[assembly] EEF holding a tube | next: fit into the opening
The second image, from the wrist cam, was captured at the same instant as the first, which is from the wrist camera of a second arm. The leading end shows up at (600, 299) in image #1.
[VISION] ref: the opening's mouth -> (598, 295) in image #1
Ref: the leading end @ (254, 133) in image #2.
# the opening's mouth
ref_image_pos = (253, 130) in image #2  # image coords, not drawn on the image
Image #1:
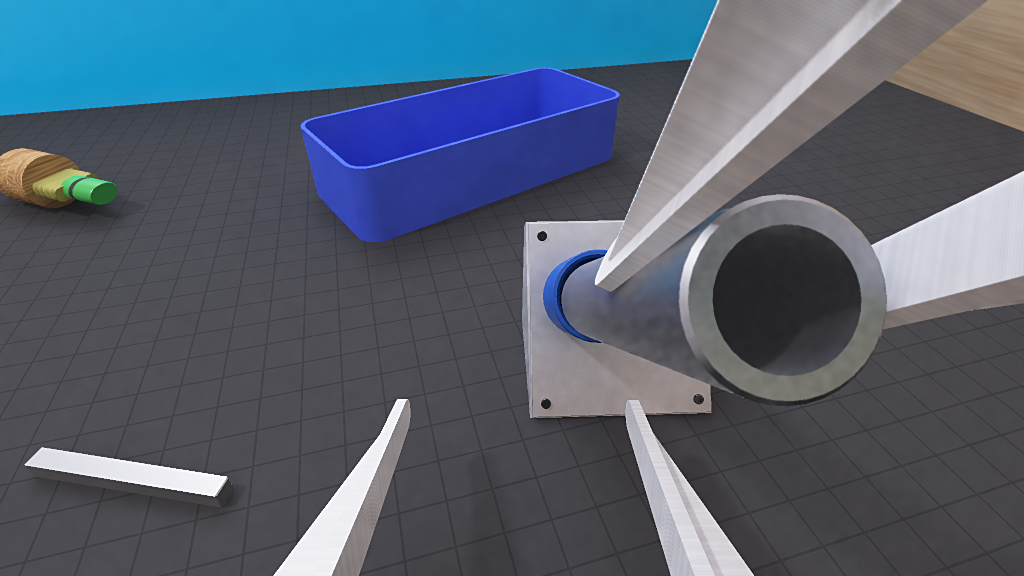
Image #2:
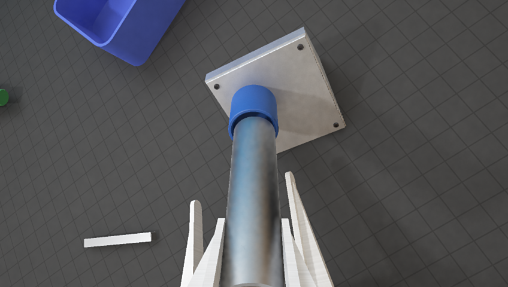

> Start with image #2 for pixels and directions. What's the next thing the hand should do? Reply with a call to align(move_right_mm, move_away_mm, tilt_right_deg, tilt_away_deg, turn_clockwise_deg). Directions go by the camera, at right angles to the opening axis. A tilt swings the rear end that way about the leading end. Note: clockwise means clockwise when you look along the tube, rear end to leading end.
align(-0.7, -1.1, 0, 0, 0)
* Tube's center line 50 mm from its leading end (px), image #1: (641, 299)
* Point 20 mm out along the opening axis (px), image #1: (611, 295)
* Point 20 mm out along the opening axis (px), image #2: (253, 149)
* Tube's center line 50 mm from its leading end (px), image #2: (253, 188)
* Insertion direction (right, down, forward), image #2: [0.02, -0.60, 0.80]
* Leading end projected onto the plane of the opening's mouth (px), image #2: (254, 131)
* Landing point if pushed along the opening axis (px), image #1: (598, 299)

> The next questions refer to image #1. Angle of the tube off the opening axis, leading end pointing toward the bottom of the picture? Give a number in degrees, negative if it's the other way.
0.0
